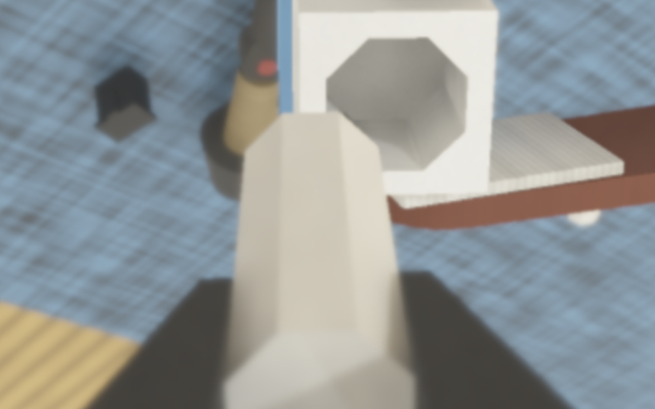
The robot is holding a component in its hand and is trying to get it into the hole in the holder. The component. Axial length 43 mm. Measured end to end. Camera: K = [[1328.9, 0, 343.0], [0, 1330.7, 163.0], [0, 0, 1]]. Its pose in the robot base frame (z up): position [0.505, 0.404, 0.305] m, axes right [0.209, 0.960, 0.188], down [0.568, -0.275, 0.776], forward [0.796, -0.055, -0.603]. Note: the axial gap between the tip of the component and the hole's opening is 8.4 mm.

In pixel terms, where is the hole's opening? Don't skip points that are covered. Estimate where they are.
(396, 105)
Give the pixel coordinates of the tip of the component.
(312, 174)
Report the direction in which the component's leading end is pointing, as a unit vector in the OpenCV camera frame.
[-0.03, -0.39, 0.92]
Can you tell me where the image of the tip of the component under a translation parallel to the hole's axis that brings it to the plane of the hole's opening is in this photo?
(308, 143)
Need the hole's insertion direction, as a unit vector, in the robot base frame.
[0.50, -0.02, -0.87]
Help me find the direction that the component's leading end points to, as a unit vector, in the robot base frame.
[0.51, 0.02, -0.86]
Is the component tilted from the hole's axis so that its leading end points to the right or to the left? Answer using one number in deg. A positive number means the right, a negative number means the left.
2.4
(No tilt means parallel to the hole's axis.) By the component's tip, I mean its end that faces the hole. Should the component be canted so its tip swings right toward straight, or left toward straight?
Left
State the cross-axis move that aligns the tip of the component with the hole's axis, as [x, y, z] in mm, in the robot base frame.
[-0.9, 10.1, -0.8]
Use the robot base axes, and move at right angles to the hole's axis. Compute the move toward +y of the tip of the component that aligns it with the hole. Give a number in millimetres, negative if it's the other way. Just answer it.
10
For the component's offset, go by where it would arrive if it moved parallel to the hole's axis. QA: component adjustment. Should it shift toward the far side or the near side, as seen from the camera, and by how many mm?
Near side, 2 mm
